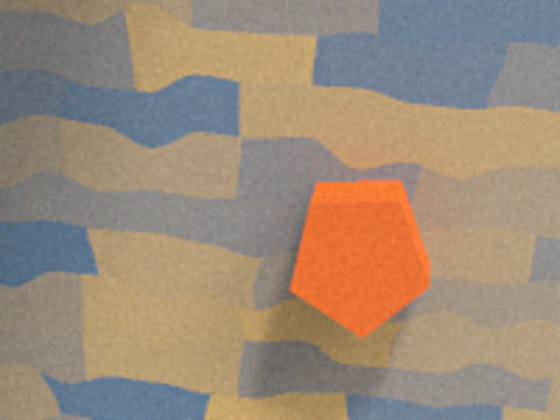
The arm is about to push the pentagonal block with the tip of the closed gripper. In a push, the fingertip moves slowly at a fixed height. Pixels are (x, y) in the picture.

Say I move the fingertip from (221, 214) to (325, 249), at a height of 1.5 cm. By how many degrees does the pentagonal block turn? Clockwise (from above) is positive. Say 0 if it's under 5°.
0
